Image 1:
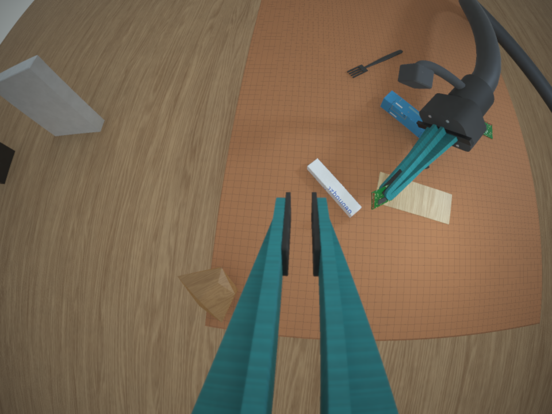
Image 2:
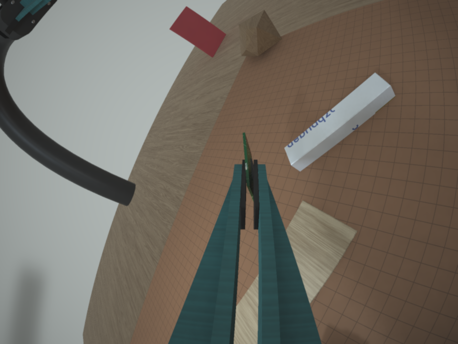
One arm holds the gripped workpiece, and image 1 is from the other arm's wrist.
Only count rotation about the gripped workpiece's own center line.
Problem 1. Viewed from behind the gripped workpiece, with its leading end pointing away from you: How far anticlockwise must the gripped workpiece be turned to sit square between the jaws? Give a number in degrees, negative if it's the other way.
-9
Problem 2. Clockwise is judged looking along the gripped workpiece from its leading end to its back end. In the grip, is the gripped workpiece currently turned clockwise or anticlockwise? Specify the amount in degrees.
Clockwise, 9°
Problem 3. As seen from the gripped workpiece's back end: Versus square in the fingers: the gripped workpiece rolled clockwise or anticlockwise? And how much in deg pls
Anticlockwise, 9°
